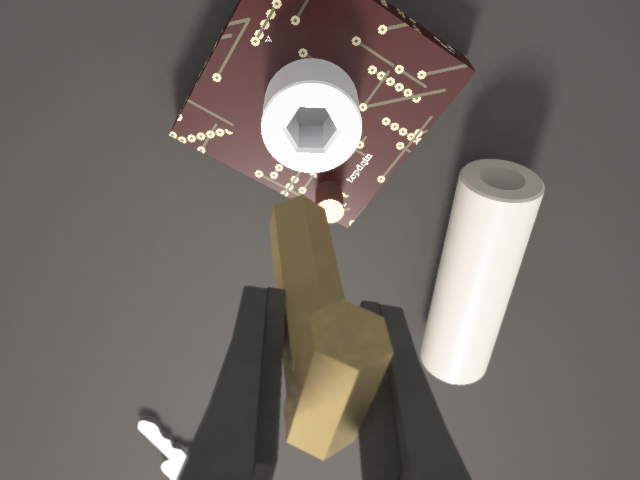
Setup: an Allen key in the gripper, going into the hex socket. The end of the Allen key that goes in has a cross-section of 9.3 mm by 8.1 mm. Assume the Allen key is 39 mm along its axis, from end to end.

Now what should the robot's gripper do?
Tilt the Allen key's rear end 7 degrees to the left and 4 degrees nearer to the camera, pivoting on its tip. Roll it 21 degrees clockwise, as seen from its rear end. Move the Allen key 2 mm to the right. Then guide it straight in.
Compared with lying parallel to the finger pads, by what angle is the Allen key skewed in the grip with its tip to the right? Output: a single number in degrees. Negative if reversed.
-7
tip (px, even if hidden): [296, 216]
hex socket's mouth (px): [311, 129]
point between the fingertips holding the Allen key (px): [319, 310]
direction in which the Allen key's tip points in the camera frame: [-0.13, -0.65, 0.75]
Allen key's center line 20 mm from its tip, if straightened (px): [294, 303]
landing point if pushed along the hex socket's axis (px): [299, 130]
